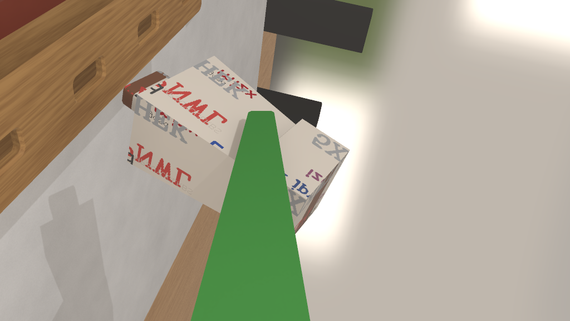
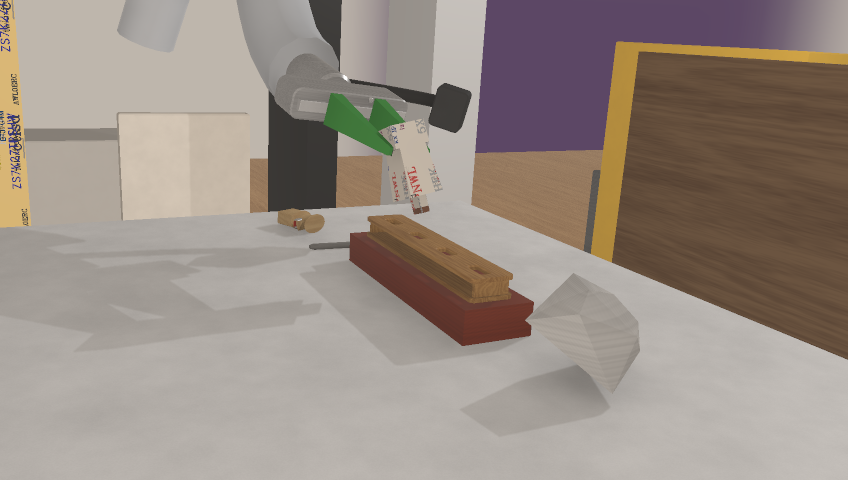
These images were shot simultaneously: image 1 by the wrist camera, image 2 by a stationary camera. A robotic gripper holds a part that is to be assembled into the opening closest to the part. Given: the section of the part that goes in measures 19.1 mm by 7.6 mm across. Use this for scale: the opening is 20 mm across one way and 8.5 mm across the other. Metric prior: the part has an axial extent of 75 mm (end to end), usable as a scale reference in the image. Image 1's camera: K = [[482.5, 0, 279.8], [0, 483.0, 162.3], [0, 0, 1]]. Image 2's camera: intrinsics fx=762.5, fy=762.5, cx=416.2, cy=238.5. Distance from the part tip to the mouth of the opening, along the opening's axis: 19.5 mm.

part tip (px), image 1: (141, 86)
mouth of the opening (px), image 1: (90, 78)
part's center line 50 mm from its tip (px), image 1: (251, 162)
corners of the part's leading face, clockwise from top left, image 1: (123, 86), (159, 69), (156, 85), (121, 103)
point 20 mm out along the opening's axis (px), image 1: (142, 91)
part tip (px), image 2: (421, 212)
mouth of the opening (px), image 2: (418, 235)
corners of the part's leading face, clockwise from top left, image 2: (413, 214), (421, 212), (430, 211), (422, 213)
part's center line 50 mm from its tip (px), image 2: (406, 154)
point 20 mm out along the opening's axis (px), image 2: (419, 212)
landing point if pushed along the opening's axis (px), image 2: (420, 235)
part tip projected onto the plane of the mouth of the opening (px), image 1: (90, 73)
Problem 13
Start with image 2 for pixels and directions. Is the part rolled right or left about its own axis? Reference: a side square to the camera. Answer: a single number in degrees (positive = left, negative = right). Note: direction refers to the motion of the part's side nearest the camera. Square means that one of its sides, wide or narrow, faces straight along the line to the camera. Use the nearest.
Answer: -24.5
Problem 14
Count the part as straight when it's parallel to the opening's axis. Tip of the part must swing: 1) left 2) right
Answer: 1
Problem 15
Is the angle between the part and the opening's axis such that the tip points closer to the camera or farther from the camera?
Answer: closer
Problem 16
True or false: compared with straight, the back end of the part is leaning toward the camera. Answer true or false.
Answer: false
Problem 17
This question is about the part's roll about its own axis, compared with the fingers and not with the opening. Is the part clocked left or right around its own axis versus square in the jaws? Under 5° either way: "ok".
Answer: left
